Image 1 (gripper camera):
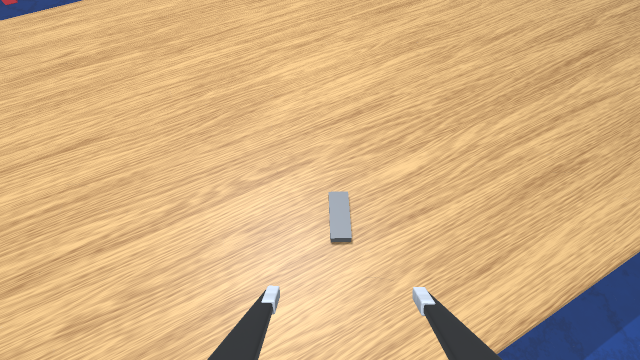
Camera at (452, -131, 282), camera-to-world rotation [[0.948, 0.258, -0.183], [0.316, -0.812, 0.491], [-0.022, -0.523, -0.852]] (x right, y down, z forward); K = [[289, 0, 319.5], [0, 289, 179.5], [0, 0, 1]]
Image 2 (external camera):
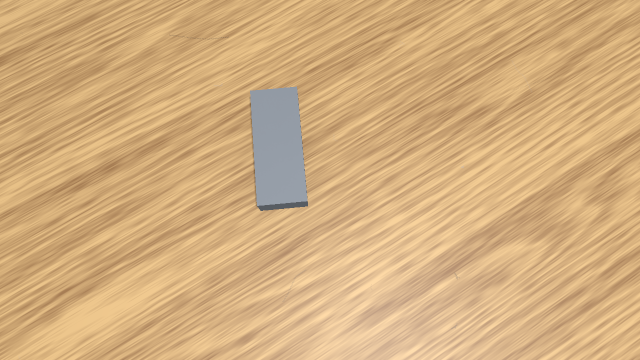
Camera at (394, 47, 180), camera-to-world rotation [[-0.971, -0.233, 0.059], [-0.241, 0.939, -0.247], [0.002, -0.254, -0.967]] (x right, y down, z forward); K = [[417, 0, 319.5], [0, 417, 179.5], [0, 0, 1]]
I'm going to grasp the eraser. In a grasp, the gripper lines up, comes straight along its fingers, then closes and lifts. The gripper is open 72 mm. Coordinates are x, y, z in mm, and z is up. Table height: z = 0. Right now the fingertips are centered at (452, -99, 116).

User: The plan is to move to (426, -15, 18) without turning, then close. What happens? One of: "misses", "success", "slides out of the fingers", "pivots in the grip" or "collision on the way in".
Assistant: misses
